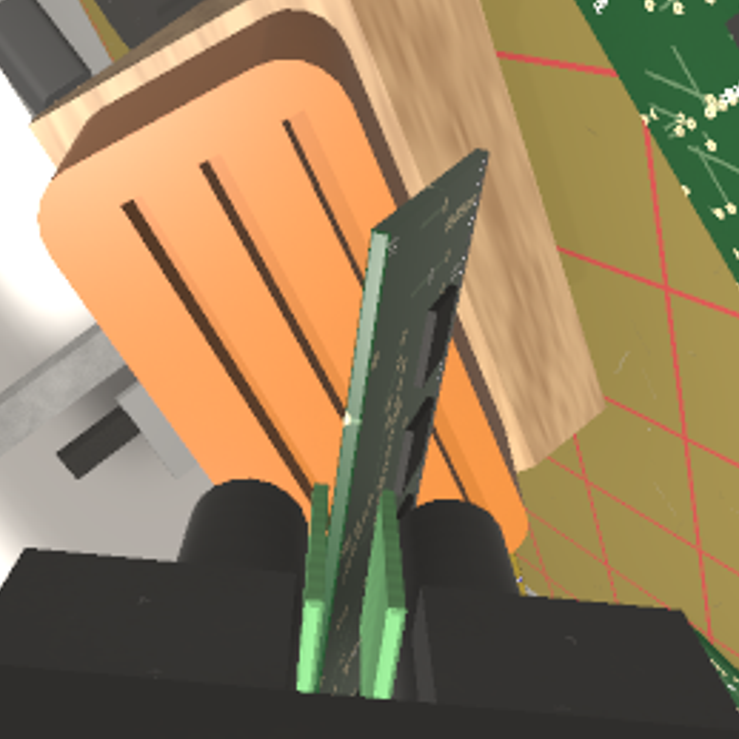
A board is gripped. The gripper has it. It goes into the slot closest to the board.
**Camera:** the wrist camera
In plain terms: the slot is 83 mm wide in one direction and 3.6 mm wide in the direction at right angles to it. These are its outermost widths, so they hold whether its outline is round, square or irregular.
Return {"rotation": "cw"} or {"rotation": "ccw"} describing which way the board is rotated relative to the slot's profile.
{"rotation": "cw"}

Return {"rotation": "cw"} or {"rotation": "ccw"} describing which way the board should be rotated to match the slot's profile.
{"rotation": "ccw"}

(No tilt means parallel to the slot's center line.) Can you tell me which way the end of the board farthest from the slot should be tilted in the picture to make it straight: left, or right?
Right

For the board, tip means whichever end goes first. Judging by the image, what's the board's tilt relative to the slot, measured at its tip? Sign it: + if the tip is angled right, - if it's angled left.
17°

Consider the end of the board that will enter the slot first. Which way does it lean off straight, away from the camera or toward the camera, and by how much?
Away from the camera, 13°

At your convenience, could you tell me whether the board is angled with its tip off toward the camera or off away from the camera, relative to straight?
Away

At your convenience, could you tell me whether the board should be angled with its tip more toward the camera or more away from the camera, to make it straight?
Toward
